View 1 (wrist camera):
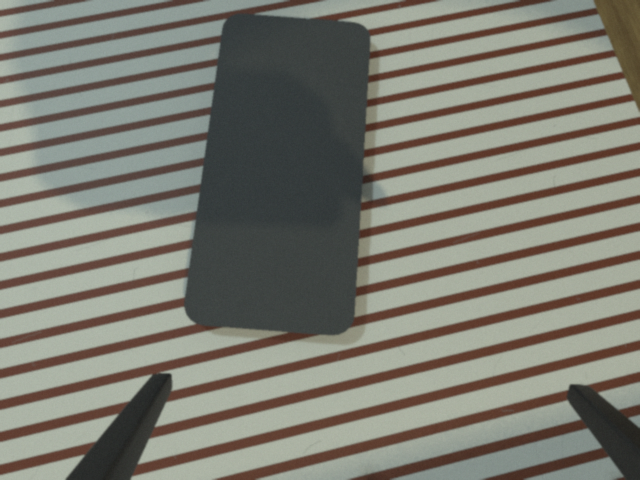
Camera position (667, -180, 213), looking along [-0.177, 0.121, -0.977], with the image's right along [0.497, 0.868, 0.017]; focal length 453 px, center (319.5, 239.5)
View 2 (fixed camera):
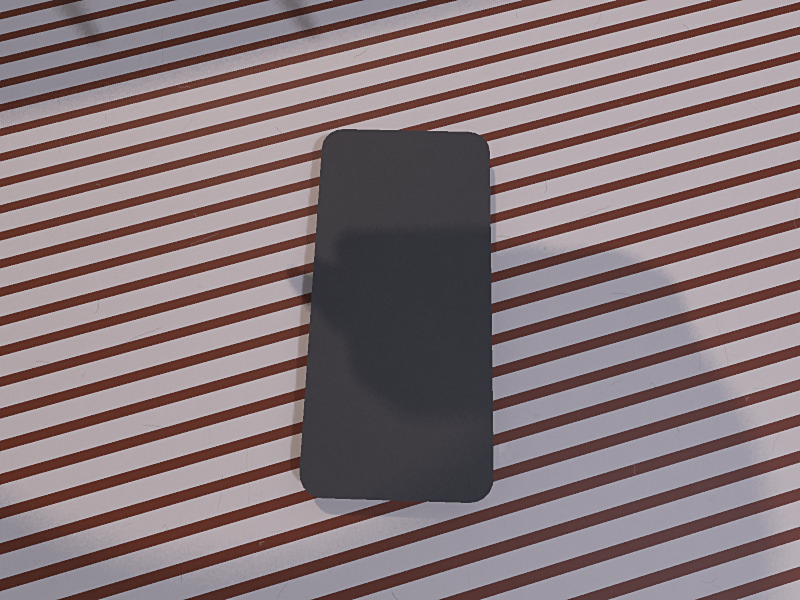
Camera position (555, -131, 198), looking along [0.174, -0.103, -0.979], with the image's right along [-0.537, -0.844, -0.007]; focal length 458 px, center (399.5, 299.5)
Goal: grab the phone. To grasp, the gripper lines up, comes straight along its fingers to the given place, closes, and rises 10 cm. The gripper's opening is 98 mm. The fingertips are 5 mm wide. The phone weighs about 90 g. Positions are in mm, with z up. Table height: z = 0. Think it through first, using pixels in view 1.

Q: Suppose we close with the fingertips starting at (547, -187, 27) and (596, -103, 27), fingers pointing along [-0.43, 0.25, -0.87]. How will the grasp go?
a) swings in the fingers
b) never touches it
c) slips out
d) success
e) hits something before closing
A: Open fingertips: (165, 108) and (384, 110)
Their height above the table: 27 mm
Way in: clear.
Between the pads: nothing. They close 19 mm short of it.
Answer: b
